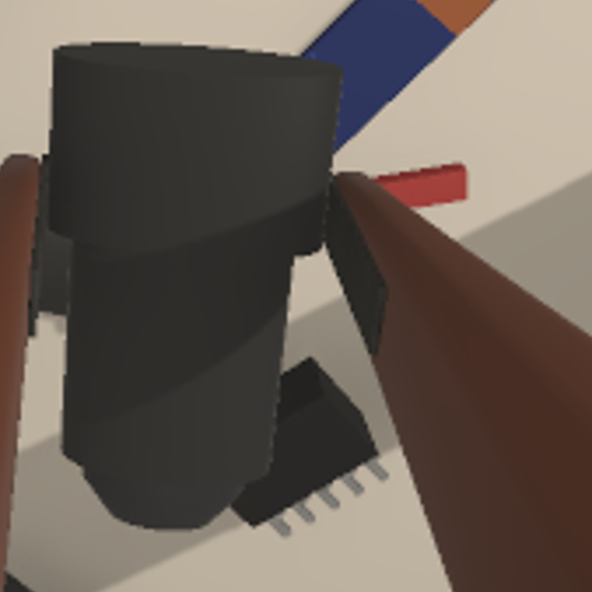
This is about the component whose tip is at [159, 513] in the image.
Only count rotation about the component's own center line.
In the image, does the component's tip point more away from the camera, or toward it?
away
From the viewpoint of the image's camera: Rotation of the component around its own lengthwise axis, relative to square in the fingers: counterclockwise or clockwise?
clockwise
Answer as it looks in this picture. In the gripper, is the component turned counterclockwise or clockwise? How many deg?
5 deg clockwise
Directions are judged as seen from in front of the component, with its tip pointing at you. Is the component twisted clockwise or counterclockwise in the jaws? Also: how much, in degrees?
5 deg counterclockwise
